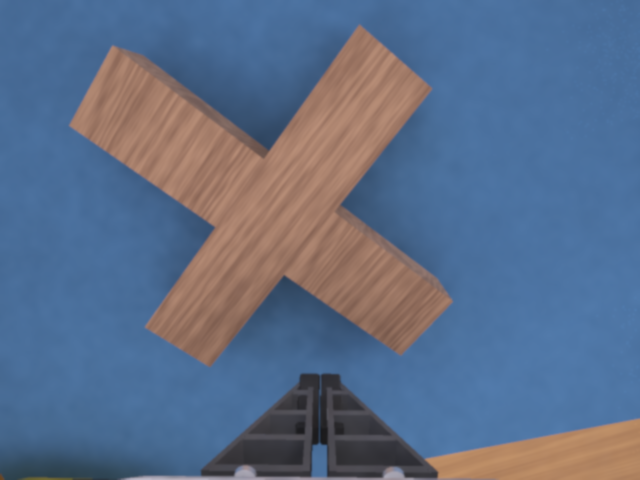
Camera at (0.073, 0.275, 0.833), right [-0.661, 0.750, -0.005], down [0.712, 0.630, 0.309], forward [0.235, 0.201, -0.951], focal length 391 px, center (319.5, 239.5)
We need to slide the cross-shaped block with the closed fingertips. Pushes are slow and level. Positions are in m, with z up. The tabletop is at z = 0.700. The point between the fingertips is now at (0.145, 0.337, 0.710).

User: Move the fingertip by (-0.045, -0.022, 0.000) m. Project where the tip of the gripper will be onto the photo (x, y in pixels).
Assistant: (358, 260)

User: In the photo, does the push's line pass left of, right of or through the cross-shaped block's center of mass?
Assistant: Right of it

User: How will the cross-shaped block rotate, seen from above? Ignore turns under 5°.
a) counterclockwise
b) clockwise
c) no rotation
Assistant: a
